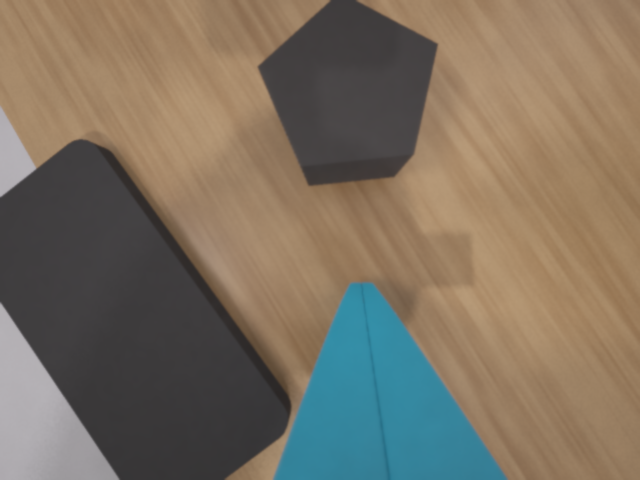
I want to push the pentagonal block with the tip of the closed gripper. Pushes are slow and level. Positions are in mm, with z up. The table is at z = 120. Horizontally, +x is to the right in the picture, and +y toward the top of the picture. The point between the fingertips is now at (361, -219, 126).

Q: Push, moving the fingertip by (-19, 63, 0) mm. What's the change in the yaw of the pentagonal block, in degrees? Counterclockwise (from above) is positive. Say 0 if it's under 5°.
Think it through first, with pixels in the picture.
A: The push goes from (360, 287) to (309, 121).
In the picture, it goes mostly up.
The center of mass is at (347, 106). Projected to the push's height, it's at (346, 116).
The push's line passes left of the center of mass.
Pushing up, left of the center of mass, turns it clockwise.
Answer: -30
